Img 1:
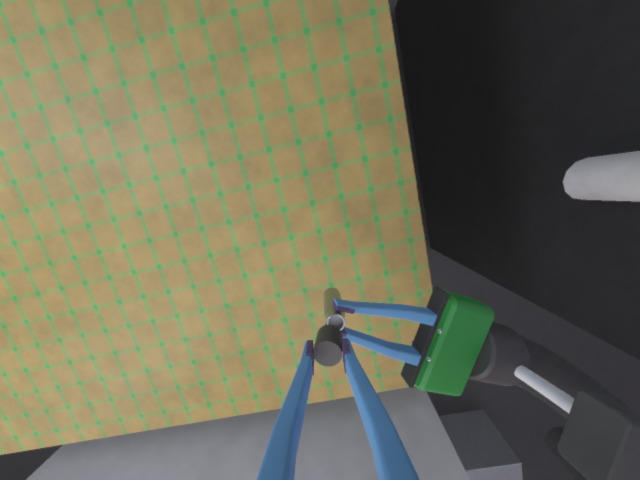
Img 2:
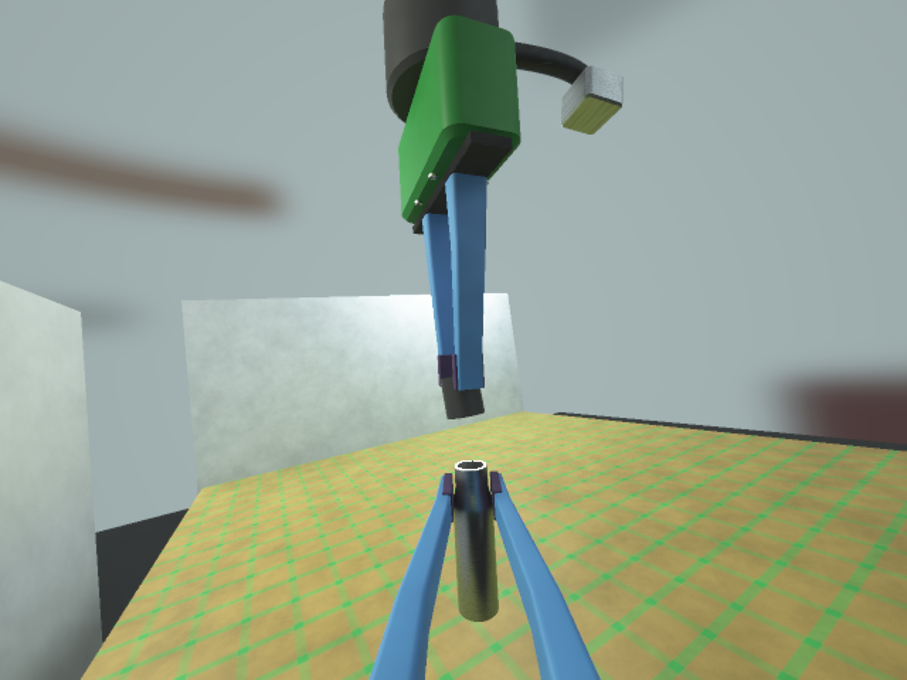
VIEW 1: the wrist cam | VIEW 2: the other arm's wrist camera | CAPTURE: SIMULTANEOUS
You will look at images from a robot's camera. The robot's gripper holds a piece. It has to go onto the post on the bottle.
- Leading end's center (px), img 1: (329, 336)
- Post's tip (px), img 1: (336, 323)
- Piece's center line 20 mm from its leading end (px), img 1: (327, 351)
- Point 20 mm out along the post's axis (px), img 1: (337, 333)
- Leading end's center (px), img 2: (466, 415)
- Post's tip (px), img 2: (470, 465)
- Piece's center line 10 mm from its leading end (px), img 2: (462, 398)
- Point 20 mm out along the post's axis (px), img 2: (468, 429)
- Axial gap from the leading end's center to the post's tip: 27 mm
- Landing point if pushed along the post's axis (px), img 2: (468, 461)
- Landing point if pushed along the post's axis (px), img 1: (328, 322)

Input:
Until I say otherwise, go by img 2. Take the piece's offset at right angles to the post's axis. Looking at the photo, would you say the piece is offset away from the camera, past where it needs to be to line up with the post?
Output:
Yes

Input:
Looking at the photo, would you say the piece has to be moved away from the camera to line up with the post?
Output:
No

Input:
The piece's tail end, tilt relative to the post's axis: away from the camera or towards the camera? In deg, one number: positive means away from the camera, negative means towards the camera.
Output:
5

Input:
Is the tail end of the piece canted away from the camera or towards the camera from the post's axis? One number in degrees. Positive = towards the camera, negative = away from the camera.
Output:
-5

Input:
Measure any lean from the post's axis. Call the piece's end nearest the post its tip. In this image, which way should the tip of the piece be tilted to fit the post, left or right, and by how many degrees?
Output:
Left, 7 degrees

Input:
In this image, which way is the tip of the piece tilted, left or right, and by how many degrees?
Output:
Right, 7 degrees
